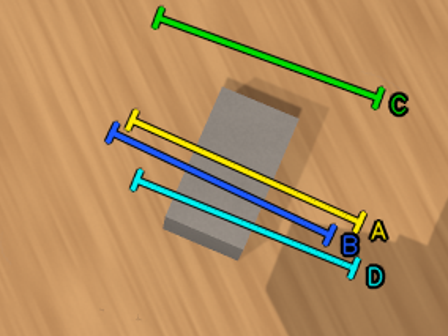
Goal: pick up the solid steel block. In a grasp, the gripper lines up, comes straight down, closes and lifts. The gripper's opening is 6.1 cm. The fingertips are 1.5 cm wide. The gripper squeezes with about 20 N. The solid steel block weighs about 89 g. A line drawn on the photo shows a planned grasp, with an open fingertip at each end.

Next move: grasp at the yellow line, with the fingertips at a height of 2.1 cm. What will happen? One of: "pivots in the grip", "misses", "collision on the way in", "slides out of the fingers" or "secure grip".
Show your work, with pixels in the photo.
Open fingertips: (131, 120) and (359, 222)
Way in: clear.
Between the pads: nothing. They close 0.6 cm short of it.
Answer: misses
